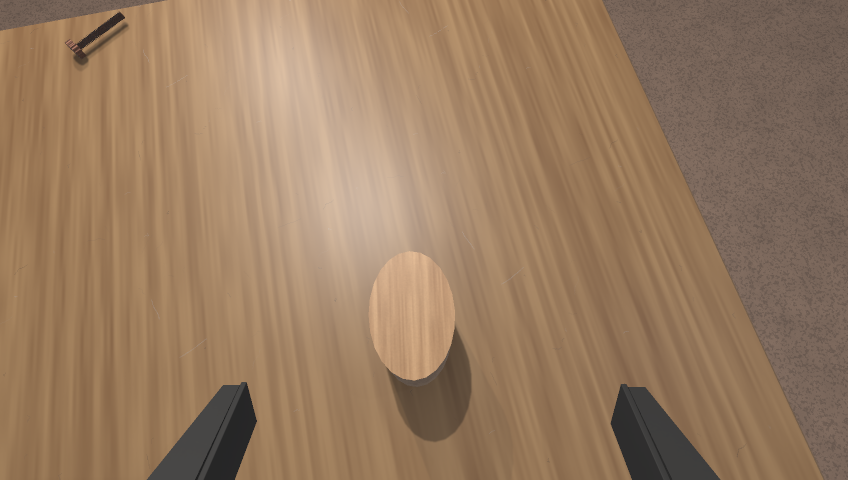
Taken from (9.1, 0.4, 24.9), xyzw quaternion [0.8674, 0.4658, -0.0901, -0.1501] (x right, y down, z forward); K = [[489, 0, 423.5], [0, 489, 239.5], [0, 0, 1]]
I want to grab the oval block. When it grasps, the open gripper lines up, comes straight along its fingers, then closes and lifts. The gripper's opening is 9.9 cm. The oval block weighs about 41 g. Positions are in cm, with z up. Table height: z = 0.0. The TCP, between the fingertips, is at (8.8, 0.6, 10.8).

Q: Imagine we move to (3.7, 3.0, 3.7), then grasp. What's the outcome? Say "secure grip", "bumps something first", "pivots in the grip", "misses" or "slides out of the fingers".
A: secure grip

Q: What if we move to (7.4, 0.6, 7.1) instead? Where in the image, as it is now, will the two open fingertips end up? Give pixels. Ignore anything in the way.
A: (271, 371) and (552, 372)

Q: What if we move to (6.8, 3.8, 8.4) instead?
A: (334, 301) and (624, 302)

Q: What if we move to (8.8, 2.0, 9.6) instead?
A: (306, 377) and (634, 378)
